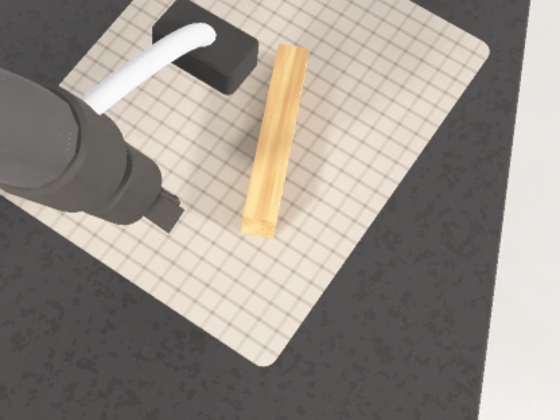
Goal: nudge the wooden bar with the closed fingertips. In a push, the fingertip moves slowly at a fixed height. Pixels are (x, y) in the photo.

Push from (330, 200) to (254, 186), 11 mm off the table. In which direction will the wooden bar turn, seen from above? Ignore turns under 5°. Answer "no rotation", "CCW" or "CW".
CW

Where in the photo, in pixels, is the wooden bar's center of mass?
(276, 139)

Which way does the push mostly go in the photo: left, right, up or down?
left
